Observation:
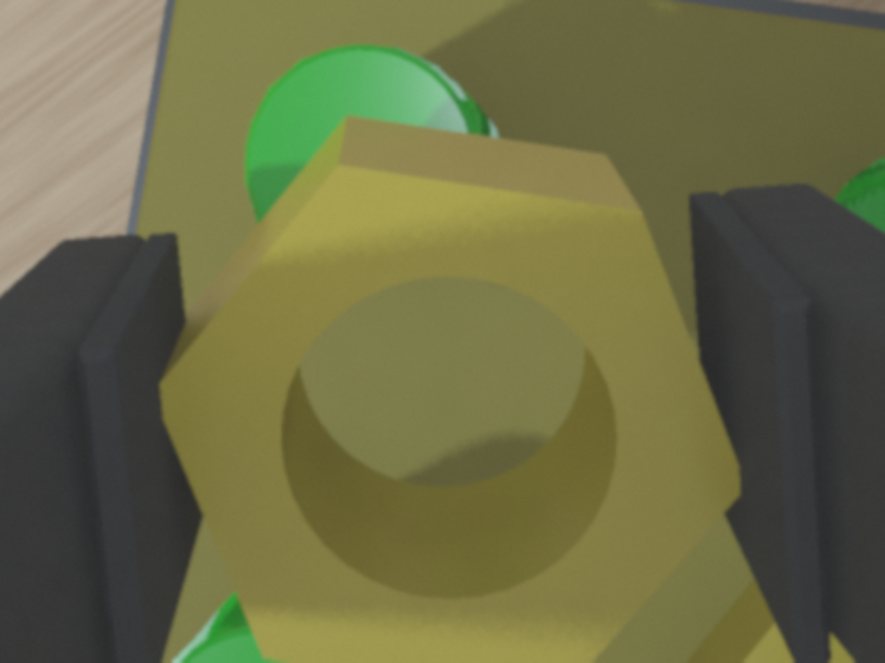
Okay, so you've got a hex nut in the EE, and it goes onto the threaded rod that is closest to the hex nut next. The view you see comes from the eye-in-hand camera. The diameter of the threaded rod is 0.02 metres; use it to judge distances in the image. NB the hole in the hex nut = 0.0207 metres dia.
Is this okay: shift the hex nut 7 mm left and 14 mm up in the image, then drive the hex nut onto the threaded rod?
Not yet. Swing the hex nut's tail end 6° left and 13° up in the image, pivoting on its leading end. Then make that move, and push it straight on.

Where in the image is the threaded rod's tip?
(359, 162)

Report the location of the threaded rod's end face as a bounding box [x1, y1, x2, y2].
[250, 50, 471, 275]

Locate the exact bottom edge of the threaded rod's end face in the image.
(359, 275)

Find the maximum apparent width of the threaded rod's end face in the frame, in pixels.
225

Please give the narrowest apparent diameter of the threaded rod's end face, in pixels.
220

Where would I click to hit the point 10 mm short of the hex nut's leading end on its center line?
(445, 399)

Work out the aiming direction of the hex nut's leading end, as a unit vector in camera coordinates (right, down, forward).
[0.04, -0.12, 0.99]

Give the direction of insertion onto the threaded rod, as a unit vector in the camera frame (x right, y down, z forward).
[0.15, 0.11, 0.98]

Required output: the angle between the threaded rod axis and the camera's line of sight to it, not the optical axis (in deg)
8

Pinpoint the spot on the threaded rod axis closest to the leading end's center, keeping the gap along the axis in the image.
(338, 159)

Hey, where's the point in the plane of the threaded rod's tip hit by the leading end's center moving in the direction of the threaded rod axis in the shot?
(453, 335)
